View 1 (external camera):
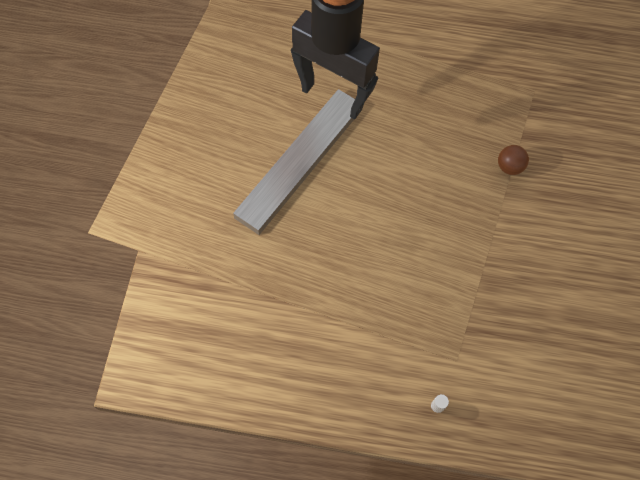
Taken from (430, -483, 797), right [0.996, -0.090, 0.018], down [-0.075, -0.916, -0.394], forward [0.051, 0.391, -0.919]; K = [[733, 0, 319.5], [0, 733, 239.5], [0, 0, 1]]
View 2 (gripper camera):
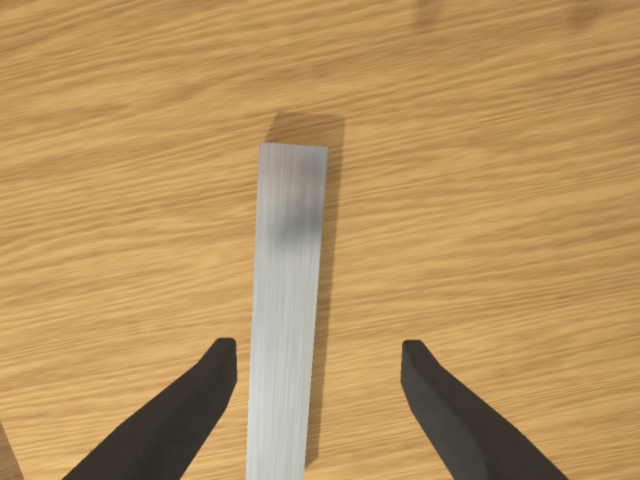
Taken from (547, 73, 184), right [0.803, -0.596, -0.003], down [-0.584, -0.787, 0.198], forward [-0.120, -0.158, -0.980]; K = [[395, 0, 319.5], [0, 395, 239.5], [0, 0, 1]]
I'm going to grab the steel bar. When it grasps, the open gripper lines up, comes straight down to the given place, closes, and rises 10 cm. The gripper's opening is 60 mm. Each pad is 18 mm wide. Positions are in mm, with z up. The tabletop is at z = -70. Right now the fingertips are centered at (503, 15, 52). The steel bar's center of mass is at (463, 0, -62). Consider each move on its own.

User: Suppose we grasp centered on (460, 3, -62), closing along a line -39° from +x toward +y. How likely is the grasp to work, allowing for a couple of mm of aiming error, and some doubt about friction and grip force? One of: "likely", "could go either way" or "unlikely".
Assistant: likely

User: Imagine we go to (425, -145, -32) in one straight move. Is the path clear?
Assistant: Yes

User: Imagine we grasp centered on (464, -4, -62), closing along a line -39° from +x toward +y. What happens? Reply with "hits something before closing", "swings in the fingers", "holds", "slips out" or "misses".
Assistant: holds

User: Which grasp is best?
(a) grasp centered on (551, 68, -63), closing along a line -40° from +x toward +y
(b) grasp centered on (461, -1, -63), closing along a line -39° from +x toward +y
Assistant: (b)

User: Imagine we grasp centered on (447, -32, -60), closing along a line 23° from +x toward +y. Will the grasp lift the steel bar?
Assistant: No

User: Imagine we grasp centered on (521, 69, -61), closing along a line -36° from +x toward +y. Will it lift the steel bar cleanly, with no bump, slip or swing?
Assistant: No

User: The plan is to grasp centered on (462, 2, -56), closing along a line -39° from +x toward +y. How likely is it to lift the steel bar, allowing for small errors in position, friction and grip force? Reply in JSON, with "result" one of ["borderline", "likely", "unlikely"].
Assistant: {"result": "borderline"}

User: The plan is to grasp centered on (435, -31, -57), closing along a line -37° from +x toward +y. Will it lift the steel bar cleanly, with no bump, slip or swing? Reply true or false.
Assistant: false

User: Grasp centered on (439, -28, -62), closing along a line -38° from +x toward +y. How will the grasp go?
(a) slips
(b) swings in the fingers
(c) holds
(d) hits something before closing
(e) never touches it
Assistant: b
